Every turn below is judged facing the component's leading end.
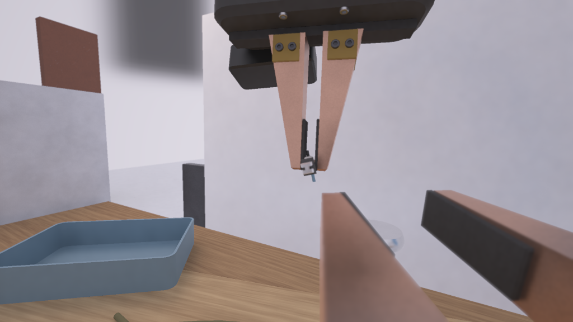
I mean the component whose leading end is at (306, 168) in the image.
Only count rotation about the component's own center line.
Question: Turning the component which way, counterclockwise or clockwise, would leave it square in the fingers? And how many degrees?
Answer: Clockwise, 14°
